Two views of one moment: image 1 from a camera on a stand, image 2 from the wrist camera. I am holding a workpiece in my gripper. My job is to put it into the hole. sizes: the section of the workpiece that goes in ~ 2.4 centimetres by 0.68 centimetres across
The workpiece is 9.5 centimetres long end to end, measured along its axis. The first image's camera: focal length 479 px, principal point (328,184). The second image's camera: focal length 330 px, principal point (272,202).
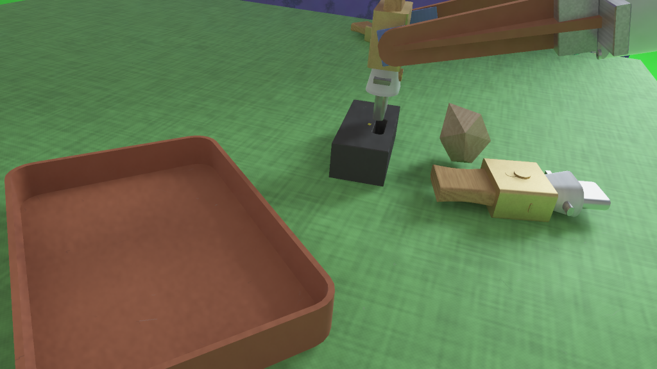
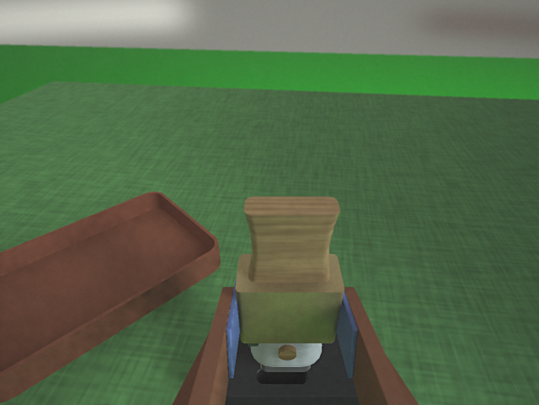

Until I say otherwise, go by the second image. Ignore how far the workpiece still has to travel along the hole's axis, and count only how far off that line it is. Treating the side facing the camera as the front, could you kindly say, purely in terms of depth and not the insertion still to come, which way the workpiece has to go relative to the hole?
Toward the front
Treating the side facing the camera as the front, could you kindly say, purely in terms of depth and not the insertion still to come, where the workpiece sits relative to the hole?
Behind it
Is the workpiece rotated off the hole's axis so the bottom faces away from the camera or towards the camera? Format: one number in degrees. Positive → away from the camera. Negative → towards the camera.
0.0
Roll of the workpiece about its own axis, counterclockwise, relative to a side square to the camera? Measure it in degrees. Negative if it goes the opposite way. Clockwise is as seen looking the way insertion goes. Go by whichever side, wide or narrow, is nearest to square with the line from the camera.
4.0
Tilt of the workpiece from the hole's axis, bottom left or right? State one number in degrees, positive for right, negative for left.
0.1
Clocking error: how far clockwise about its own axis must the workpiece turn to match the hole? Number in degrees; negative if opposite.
0.0
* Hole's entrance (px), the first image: (379,126)
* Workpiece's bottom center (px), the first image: (379,113)
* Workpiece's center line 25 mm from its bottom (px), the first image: (384,75)
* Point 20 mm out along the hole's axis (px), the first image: (384,96)
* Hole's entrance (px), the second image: (281,376)
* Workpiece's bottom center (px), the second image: (285,365)
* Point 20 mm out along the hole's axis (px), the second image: (282,353)
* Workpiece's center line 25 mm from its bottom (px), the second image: (286,335)
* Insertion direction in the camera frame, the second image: [0.00, 0.81, 0.58]
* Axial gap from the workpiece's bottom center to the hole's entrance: 7.7 mm
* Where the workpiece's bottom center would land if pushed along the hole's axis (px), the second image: (284,373)
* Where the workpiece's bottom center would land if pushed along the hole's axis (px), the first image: (378,124)
